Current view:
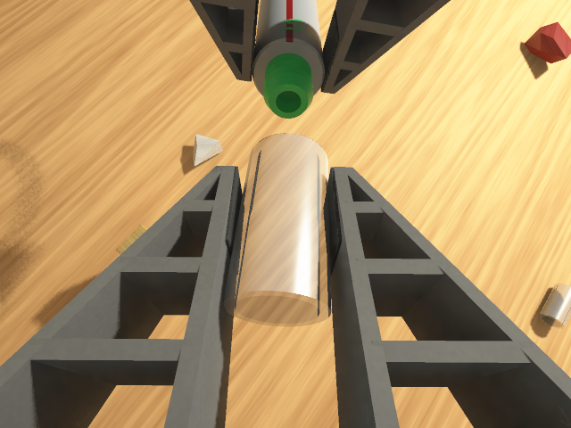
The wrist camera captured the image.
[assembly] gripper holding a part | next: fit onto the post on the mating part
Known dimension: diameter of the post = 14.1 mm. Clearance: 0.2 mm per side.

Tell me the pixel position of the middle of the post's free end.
(288, 102)
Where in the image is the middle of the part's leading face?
(288, 162)
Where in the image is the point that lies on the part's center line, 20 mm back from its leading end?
(282, 236)
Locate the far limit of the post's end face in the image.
(288, 118)
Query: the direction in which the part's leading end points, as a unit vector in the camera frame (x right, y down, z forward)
[0.06, -0.82, 0.57]
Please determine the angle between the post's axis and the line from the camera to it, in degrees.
35.2
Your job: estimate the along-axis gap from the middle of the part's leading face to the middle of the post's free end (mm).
23.2
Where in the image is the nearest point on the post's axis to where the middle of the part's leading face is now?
(288, 162)
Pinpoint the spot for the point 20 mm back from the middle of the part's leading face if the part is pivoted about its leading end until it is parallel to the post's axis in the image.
(288, 236)
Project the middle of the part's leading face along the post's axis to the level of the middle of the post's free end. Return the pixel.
(288, 102)
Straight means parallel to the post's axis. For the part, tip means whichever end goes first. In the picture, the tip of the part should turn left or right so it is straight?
left
